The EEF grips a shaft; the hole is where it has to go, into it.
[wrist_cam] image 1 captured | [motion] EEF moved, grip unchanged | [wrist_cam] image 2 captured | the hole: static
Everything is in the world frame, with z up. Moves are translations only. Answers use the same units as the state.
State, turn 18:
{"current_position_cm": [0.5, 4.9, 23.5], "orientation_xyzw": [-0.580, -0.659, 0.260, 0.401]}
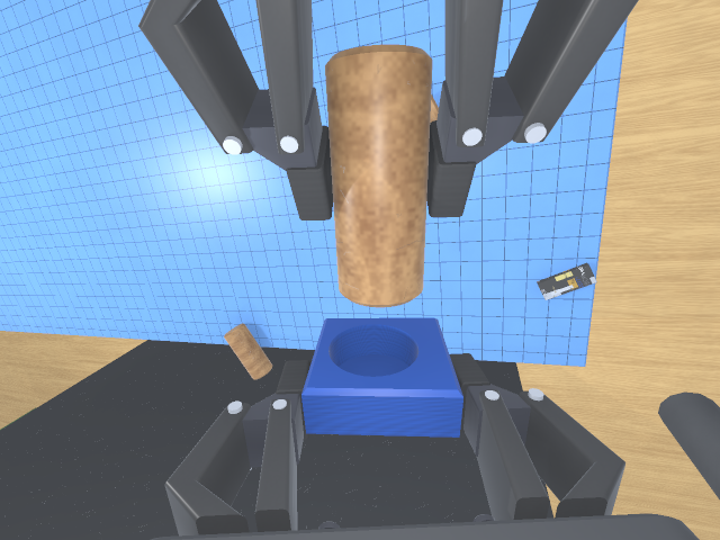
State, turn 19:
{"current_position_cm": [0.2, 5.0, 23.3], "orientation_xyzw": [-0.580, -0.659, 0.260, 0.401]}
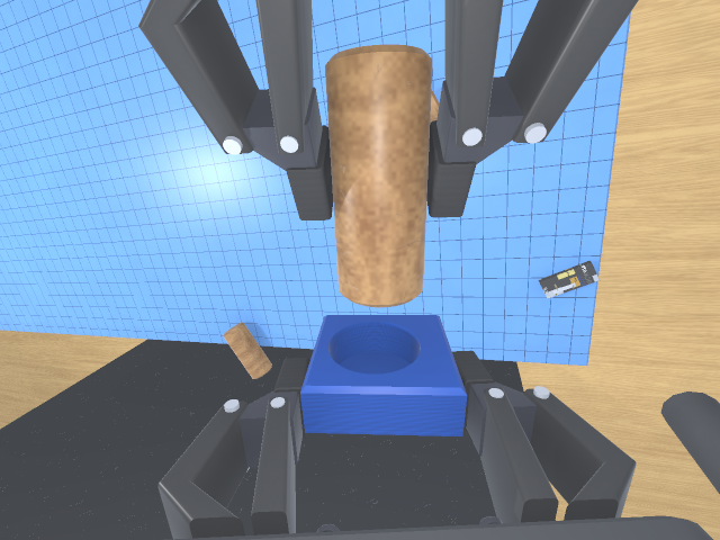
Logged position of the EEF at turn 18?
[0.5, 4.9, 23.5]
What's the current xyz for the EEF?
[0.2, 5.0, 23.3]
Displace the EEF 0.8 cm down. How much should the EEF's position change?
[0.0, 0.0, -0.8]
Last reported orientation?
[-0.580, -0.659, 0.260, 0.401]
